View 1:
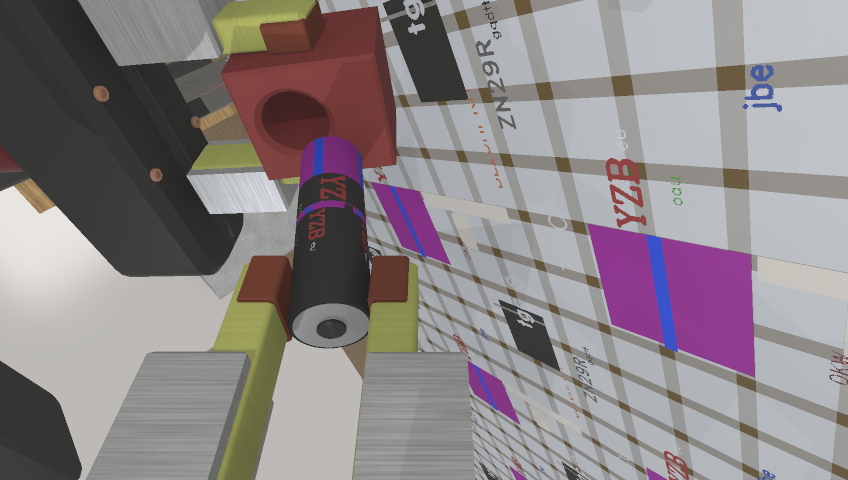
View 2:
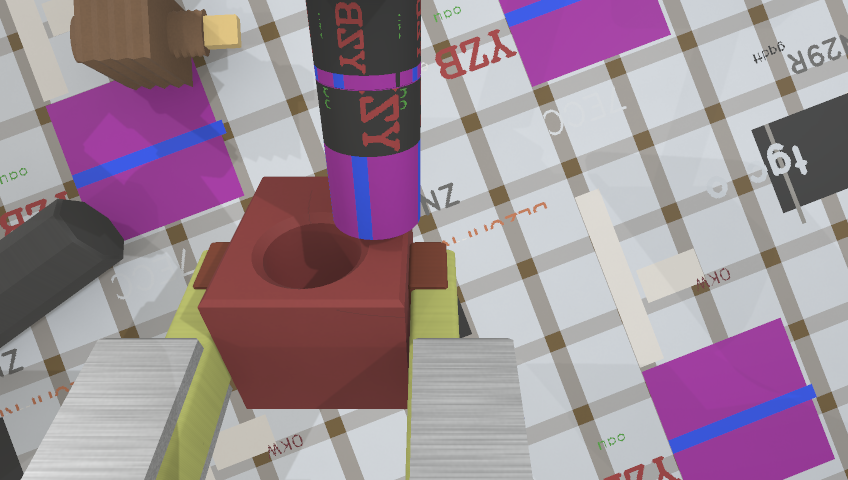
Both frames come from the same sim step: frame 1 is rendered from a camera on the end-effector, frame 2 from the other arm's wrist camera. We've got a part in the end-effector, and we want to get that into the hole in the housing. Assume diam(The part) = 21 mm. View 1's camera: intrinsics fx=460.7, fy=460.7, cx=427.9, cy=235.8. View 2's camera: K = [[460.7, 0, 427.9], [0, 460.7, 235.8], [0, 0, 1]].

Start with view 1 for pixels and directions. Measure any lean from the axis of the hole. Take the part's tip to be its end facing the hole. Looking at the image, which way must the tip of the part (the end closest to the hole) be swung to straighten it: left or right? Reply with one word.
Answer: right

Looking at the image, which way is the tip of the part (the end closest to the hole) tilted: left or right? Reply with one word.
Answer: left

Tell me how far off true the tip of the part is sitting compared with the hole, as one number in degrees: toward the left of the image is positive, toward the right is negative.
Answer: 4.9°

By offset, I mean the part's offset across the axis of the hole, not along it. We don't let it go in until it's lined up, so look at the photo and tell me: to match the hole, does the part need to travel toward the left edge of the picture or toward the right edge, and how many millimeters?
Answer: Toward the left edge, 14.4 mm

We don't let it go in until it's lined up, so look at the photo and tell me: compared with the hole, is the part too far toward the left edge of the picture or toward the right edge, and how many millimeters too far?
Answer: Toward the right edge, 14.4 mm

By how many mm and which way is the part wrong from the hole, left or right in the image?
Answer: 14.4 mm right

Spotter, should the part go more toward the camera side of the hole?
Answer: Yes

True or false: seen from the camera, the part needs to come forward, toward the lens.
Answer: True
